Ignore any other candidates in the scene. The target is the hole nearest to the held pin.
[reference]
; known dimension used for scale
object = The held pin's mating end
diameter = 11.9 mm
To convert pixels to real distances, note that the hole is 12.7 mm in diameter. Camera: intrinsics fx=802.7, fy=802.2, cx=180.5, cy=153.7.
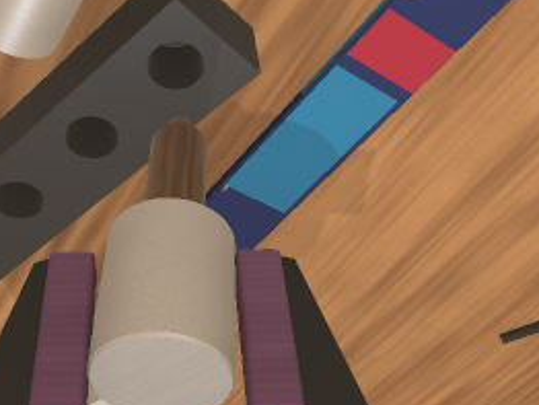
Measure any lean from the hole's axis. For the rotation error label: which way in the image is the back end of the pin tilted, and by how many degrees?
Left, 4°
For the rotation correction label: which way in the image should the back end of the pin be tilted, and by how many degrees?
Right, 4°
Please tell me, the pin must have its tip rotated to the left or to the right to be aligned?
To the left.
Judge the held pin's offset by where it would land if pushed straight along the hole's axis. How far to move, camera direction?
8.3 mm toward the camera.
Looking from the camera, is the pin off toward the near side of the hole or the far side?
Far side
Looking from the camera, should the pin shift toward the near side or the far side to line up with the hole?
Near side
